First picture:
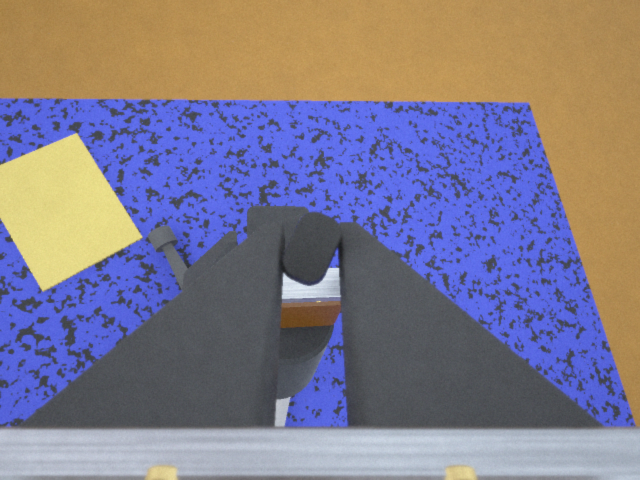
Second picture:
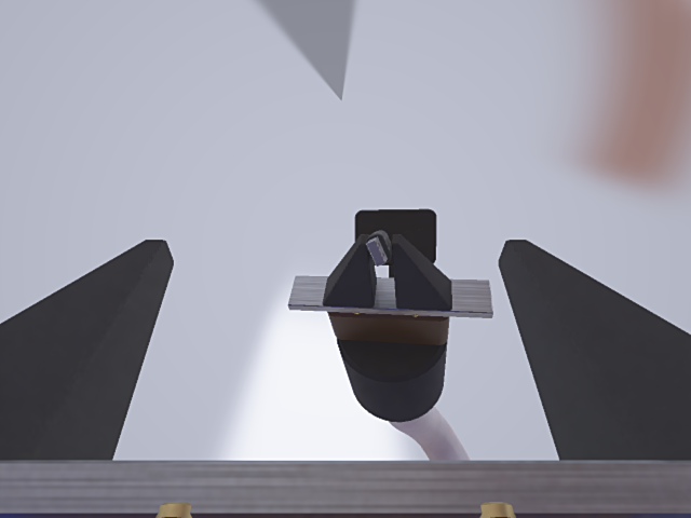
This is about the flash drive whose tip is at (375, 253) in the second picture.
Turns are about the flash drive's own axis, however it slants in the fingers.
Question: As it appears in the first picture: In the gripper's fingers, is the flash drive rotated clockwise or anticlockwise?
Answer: Clockwise
